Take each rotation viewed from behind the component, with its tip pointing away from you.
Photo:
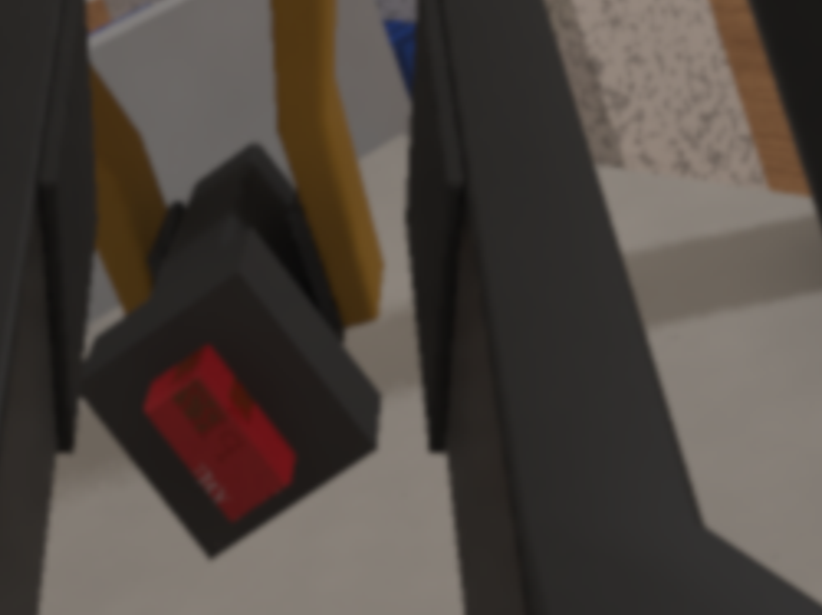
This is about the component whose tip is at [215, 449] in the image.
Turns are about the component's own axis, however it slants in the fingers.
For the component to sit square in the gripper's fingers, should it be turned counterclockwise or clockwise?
counterclockwise
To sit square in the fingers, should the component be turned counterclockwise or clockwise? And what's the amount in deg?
19 degrees counterclockwise
